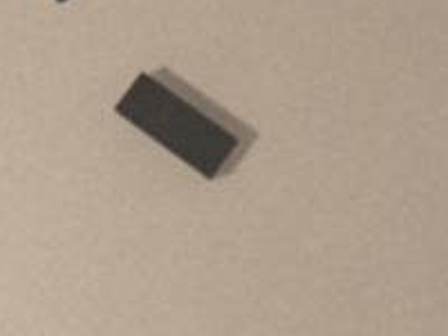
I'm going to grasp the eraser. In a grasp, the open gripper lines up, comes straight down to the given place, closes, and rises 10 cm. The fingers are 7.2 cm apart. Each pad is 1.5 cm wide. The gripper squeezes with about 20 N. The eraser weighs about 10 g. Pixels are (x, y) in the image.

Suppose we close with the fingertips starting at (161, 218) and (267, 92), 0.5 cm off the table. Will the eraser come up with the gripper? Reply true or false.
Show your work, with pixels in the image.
Way in: clear.
The fingers overlap it by 0.6 cm from their tips.
Width at the pads: 2.1 cm
Once gripped, the pads press on it head-on.
Weight: about 10 g
Center of mass: (176, 125), 2.1 cm horizontally from the middle of where it's gripped
The pads can hold that.
Answer: true
